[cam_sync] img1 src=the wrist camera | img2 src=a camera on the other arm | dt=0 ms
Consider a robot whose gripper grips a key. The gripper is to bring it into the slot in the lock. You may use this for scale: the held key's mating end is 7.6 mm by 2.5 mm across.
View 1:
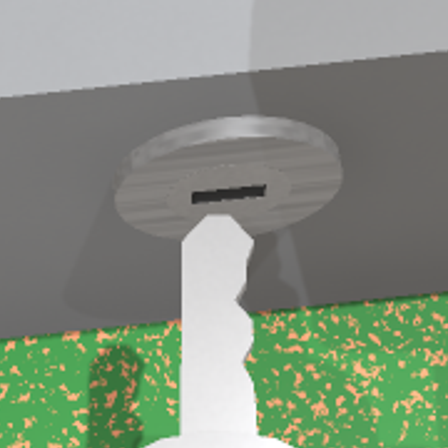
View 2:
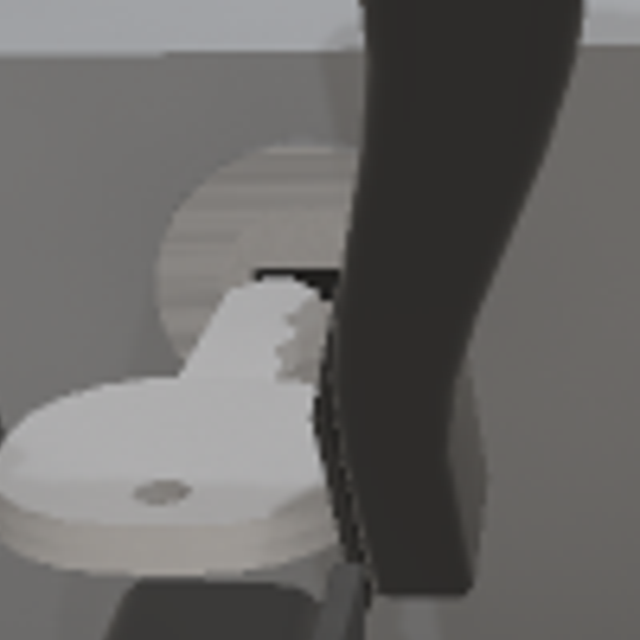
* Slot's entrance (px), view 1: (228, 194)
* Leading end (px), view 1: (218, 219)
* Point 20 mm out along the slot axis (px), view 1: (251, 371)
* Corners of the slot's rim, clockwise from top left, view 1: (191, 192), (266, 184), (264, 196), (192, 204)
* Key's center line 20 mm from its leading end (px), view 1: (218, 401)
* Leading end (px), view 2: (281, 293)
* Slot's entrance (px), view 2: (301, 285)
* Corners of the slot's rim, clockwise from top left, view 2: (253, 269), (348, 267), (349, 300), (254, 302)
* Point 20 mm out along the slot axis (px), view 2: (284, 370)
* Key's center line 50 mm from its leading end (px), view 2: (145, 548)
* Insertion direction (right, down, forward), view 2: [-0.03, -0.21, 0.98]
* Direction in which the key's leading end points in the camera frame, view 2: [0.08, -0.22, 0.97]
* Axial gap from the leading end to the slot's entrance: 3.0 mm
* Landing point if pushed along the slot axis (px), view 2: (283, 281)
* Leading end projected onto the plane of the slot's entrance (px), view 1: (214, 194)

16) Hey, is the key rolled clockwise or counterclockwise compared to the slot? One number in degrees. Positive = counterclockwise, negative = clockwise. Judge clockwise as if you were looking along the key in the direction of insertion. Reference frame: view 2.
0

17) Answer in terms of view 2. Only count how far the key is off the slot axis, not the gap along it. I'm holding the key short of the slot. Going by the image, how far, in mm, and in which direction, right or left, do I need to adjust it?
1.5 mm, right

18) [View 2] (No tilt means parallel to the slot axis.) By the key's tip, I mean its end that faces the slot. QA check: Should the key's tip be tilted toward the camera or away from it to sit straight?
The tip should be tilted 2° away from the camera.

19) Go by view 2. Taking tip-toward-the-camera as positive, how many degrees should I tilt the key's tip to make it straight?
-2 degrees

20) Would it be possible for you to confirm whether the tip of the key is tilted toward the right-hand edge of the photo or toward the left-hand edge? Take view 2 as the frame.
It is tilted toward the right-hand edge.
